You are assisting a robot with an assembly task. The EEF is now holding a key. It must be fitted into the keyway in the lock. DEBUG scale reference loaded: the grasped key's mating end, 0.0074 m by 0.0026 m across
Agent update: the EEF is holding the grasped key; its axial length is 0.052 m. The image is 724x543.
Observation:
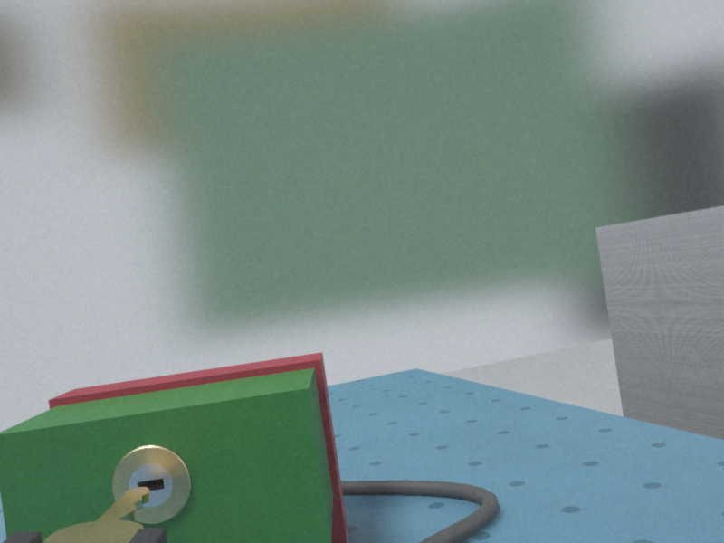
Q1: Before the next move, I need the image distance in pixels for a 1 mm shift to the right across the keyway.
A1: 3.2
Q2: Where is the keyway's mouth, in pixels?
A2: [150, 485]
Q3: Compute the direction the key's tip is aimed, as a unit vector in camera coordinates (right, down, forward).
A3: [-0.03, 0.01, 1.00]
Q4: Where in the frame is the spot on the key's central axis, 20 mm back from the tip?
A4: [120, 515]
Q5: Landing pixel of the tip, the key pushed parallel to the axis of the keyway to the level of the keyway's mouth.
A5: [149, 483]
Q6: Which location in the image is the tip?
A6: [142, 491]
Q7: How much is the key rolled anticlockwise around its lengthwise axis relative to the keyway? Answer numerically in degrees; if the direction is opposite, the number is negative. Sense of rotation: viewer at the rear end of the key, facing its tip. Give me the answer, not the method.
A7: -7
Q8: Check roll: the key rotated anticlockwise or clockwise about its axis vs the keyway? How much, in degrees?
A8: 7° clockwise
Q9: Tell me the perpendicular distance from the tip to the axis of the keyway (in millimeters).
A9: 1
